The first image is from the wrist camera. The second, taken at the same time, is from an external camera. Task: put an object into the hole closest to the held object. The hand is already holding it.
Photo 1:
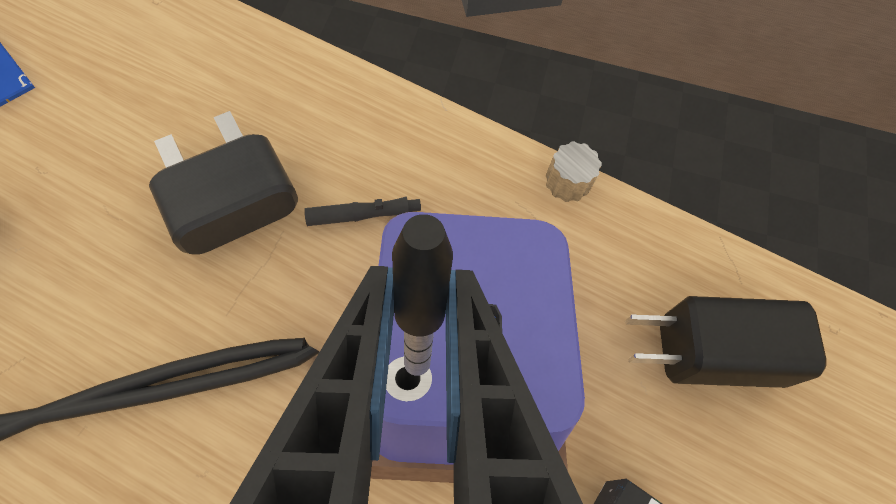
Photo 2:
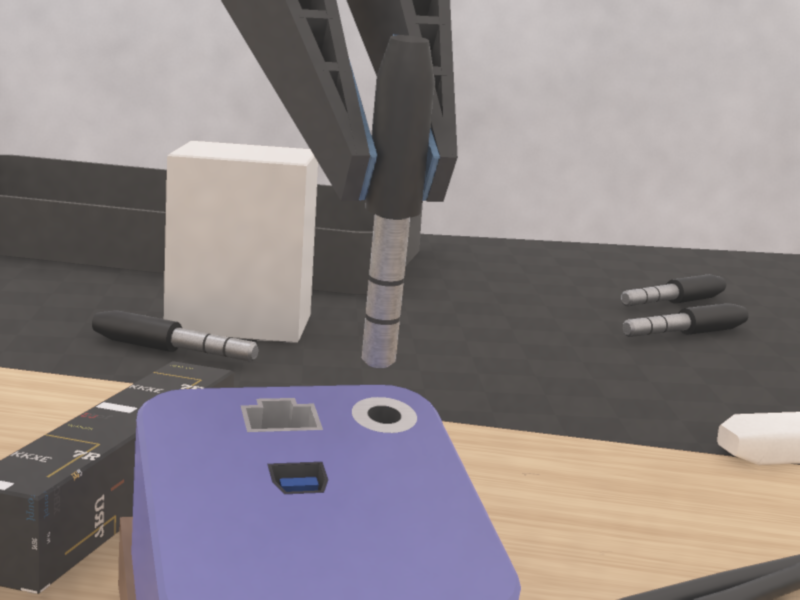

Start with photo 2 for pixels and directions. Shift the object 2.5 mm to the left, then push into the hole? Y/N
No. That move goes the wrong way. Tilt the object's rear end 6° toward the viewer, pivoting on its tip. Shift the object 2.5 mm to the right. Then guide it straight in.
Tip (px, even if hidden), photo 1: (417, 364)
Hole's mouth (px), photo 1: (407, 378)
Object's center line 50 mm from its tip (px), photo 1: (422, 263)
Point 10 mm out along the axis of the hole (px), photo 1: (408, 361)
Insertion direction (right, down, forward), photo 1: [-0.06, 0.59, 0.80]
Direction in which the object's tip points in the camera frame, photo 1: [-0.06, 0.50, 0.86]
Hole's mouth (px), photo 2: (384, 414)
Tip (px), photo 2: (378, 363)
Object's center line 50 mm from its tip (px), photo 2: (403, 98)
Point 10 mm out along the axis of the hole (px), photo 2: (390, 369)
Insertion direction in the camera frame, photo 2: [-0.12, 0.89, 0.45]
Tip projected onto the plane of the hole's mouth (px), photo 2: (371, 412)
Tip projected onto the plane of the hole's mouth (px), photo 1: (416, 382)
